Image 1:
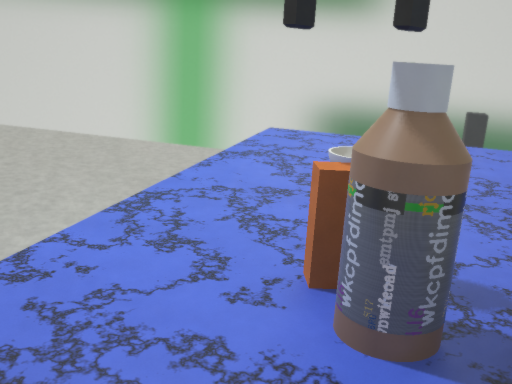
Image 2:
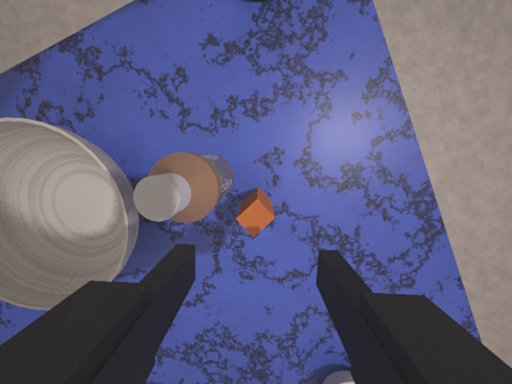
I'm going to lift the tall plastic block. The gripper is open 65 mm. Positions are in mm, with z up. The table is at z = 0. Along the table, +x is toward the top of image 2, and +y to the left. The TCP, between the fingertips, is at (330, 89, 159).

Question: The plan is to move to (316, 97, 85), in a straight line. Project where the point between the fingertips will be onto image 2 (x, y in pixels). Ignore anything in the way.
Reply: (249, 236)

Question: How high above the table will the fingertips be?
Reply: 85 mm

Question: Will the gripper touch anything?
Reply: No.

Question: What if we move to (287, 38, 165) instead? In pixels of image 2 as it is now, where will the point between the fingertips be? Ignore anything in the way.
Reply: (351, 342)

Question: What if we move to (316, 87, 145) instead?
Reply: (260, 272)

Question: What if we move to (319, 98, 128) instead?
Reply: (245, 255)

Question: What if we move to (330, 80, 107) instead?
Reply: (269, 229)
